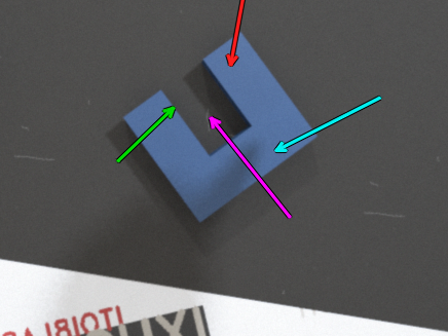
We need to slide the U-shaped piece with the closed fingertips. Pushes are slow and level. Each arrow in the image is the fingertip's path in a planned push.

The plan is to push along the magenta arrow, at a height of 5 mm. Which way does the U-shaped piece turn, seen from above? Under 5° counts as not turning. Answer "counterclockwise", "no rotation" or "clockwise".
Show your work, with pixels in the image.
The push goes from (289, 216) to (211, 118).
In the image, it goes mostly up.
The center of mass is at (222, 132).
The push's line passes through the center of mass.
Pushing up, through the center of mass, slides it with almost no turn.
Answer: no rotation
